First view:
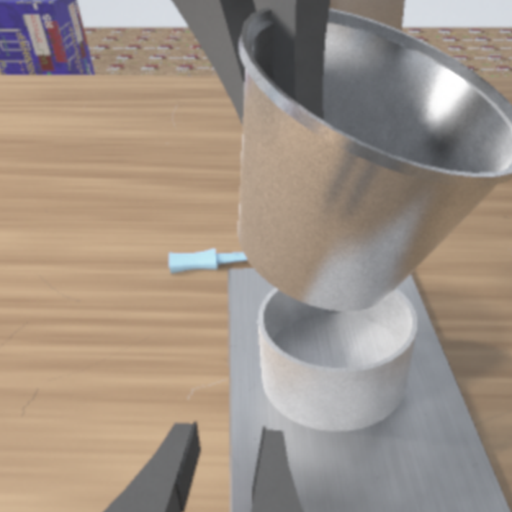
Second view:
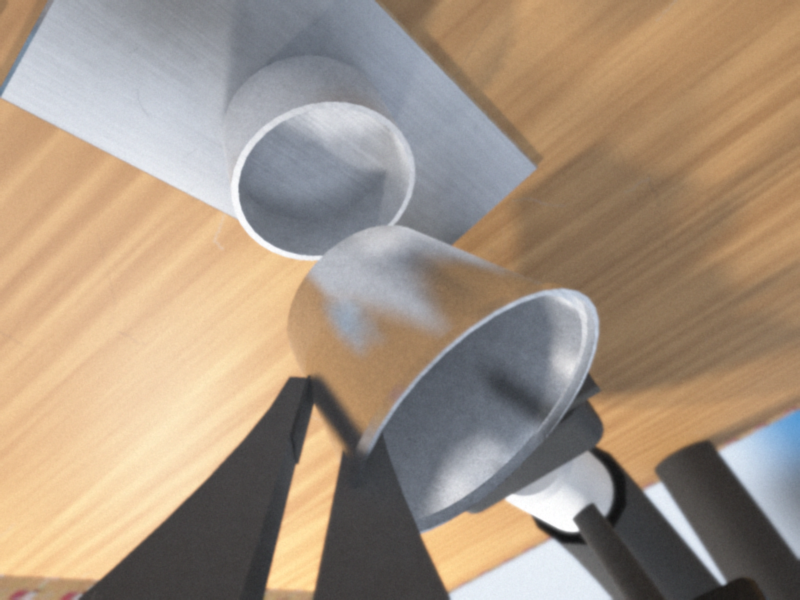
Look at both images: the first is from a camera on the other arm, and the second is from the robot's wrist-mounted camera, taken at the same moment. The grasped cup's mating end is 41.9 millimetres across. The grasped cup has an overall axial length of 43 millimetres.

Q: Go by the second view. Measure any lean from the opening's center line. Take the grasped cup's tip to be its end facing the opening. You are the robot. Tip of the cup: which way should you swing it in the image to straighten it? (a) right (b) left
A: a
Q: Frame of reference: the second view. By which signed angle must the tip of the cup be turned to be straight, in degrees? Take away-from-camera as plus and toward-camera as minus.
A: -3°
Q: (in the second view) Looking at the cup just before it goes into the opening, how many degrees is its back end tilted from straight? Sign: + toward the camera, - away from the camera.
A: +3°
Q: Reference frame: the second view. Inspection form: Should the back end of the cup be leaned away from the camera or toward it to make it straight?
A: The back end should be leaned 3° away from the camera.
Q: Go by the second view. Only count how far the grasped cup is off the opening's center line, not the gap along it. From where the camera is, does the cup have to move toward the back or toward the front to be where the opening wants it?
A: front
